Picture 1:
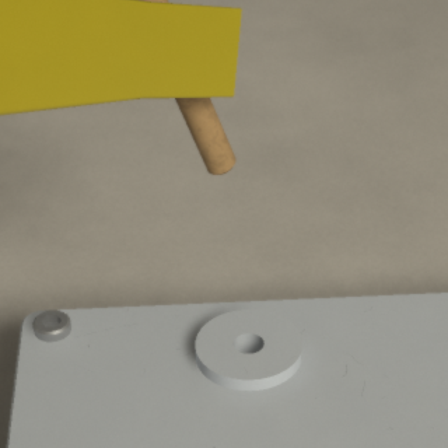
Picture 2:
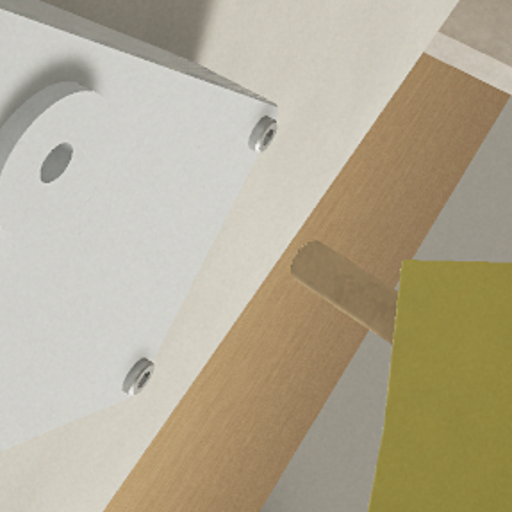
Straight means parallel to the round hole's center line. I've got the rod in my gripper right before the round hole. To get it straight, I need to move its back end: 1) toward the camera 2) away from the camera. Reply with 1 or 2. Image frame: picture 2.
2
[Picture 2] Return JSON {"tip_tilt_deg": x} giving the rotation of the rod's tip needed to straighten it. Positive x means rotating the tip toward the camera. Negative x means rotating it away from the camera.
{"tip_tilt_deg": 19.3}
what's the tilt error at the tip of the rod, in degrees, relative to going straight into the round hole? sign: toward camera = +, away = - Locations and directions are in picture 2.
-19.3°
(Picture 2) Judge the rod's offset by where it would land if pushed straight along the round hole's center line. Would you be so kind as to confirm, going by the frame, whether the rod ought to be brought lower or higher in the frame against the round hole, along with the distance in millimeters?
Lower, 3 mm
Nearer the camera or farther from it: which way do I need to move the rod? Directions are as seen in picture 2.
Farther from it.
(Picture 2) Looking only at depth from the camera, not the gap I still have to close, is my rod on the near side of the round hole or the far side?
It's on the near side.
